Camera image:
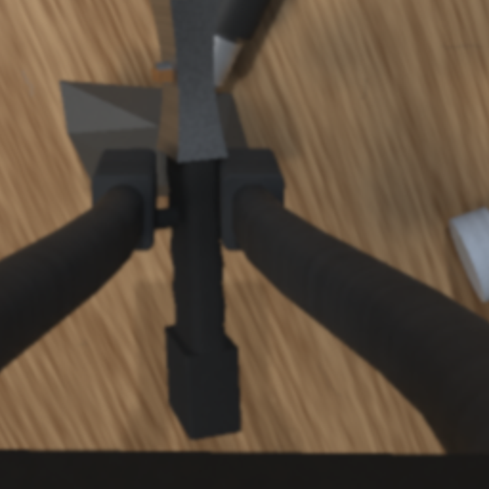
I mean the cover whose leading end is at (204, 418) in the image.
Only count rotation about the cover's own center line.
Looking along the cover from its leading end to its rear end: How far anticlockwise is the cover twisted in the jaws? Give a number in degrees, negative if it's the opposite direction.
-16.3

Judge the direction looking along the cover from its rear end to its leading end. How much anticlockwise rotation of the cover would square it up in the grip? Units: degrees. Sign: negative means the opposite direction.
-16.3

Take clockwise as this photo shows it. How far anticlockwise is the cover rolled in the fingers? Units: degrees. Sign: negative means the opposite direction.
16.3

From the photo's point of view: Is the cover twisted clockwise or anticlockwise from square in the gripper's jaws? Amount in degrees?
16.3° anticlockwise
